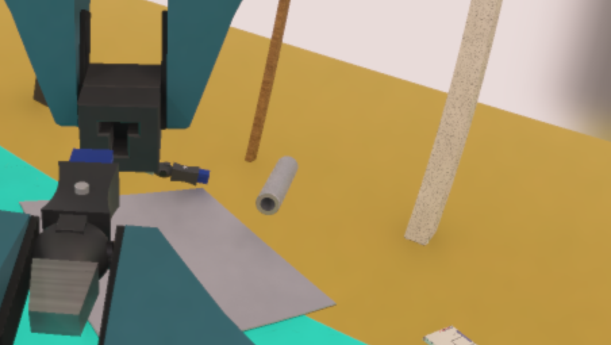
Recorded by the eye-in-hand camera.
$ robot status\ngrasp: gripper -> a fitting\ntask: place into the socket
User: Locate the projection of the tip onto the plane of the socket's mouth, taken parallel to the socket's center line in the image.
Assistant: (100, 136)

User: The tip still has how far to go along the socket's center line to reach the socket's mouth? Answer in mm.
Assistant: 12.7 mm

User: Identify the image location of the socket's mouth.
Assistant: (118, 140)

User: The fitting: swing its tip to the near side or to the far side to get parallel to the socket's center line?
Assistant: Near side

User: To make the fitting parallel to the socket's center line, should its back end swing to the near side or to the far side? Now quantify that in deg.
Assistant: Far side, 6°

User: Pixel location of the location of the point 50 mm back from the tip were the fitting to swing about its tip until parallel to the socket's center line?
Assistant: (58, 329)

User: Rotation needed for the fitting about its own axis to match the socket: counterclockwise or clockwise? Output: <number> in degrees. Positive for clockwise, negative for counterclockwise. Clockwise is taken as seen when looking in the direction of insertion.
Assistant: -1

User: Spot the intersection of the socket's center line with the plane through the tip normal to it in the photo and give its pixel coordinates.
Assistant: (113, 169)

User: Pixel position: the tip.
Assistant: (93, 165)
